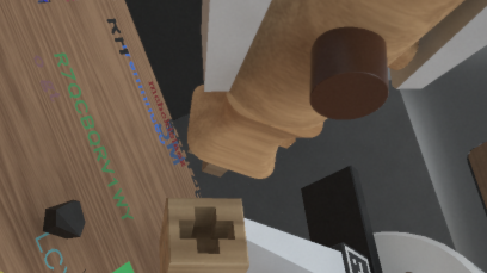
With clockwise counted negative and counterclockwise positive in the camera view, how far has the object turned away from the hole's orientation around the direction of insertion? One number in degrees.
-8°
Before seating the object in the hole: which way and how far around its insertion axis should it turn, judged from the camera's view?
counterclockwise 8°
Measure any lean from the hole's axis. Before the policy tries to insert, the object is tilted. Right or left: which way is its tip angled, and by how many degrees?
Left, 19 degrees
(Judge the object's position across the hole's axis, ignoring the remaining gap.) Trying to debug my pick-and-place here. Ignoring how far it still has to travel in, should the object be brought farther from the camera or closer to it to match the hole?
Closer
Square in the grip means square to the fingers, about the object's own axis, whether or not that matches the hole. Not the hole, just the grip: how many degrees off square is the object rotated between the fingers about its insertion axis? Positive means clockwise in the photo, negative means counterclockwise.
11°
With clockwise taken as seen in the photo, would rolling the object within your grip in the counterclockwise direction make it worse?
No
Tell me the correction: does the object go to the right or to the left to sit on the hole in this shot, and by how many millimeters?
To the right, 3.2 millimeters
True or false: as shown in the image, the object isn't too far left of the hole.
False
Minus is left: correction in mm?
3.2 mm
